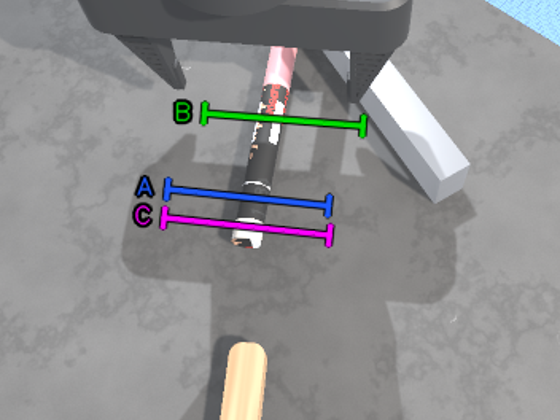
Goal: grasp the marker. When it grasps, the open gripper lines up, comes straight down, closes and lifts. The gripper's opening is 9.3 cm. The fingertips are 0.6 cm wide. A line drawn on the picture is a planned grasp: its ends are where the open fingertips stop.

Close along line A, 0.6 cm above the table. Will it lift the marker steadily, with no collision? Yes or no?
Yes
